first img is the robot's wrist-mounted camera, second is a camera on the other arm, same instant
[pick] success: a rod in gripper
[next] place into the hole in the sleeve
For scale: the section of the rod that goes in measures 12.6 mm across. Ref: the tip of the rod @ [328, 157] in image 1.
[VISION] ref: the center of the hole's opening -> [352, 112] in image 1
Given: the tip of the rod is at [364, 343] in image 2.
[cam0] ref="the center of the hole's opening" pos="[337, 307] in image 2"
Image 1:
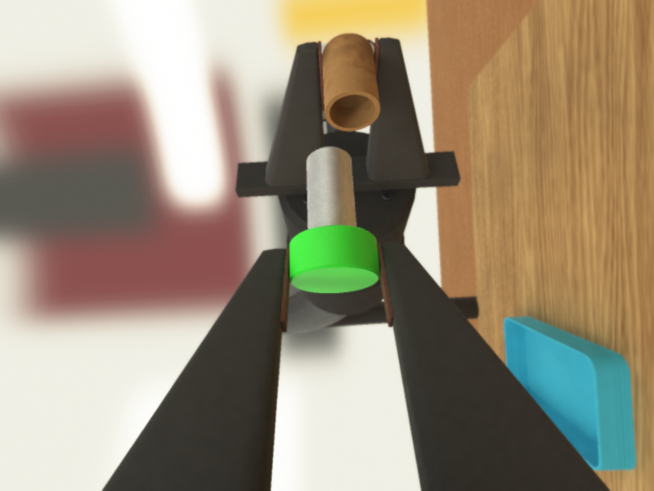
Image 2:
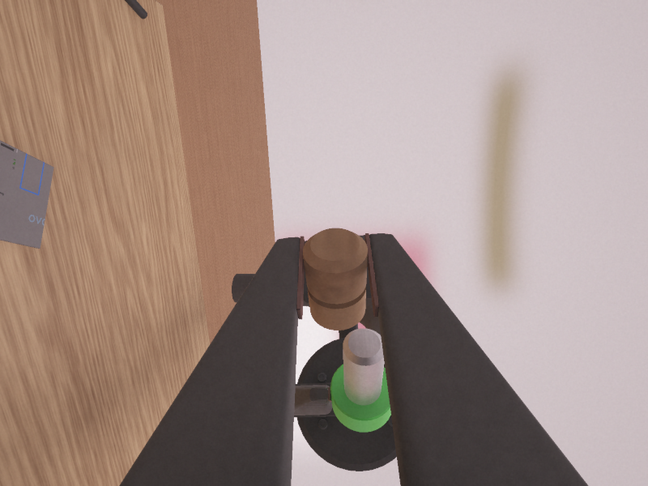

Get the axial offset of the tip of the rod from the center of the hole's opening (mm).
11 mm

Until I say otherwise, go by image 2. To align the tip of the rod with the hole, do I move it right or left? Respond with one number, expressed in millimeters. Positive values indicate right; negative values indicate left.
-8

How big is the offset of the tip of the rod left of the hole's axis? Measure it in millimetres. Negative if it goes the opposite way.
-8

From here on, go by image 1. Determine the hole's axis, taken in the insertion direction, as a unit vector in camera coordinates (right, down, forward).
[-0.04, -0.92, 0.39]

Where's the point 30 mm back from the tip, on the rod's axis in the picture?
[333, 255]

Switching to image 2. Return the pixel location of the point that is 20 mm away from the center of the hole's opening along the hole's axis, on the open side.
[339, 346]

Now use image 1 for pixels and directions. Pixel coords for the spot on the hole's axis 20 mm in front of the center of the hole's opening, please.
[357, 171]

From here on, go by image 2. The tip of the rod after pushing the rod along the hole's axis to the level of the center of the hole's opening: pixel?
[365, 319]

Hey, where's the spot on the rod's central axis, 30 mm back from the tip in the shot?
[362, 391]

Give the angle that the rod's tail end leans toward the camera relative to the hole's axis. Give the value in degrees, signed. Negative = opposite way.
0

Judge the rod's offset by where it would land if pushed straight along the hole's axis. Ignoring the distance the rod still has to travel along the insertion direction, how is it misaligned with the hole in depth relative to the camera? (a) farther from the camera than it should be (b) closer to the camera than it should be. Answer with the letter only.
b

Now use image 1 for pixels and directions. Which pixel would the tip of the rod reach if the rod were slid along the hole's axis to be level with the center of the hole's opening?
[327, 125]
